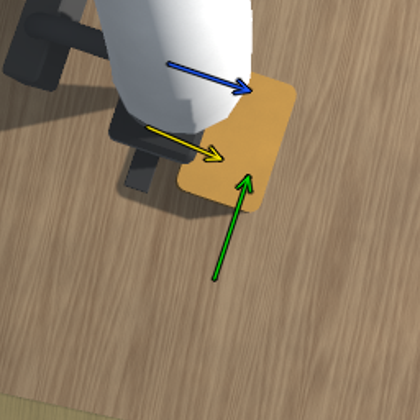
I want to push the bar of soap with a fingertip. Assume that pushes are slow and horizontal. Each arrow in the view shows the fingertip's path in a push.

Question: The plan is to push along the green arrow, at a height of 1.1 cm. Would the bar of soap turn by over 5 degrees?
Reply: Yes
